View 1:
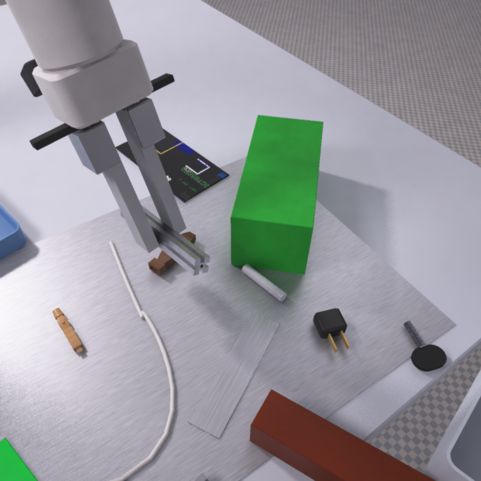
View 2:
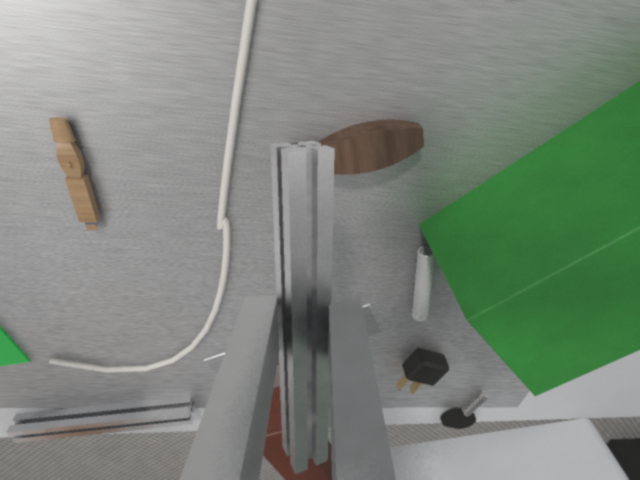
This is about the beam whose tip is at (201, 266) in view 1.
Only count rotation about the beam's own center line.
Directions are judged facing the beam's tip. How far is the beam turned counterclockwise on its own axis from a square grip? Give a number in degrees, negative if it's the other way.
-26
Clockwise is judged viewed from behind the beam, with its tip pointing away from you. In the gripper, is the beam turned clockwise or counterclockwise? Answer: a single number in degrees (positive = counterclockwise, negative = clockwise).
+26
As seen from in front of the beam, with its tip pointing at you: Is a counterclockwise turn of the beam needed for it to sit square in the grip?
Yes
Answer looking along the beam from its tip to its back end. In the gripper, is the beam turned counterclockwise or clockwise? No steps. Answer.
Clockwise
